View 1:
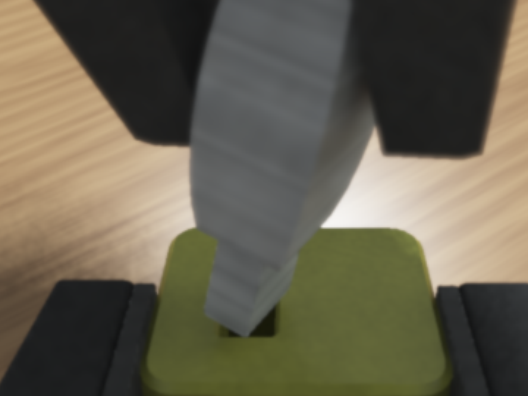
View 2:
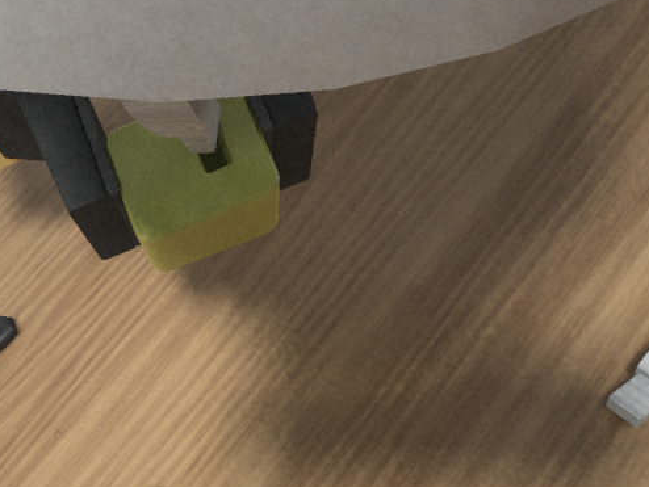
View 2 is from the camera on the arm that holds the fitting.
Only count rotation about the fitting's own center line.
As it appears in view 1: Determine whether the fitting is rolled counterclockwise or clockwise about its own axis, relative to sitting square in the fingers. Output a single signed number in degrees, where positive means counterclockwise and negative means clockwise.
-7

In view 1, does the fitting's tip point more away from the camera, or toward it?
away

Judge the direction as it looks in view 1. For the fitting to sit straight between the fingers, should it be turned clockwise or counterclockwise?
counterclockwise

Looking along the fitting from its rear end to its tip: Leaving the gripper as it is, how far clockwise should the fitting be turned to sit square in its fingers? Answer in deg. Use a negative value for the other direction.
-7

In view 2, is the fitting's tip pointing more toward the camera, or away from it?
away

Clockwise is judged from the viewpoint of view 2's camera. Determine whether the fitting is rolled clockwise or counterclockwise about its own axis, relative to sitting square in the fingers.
clockwise
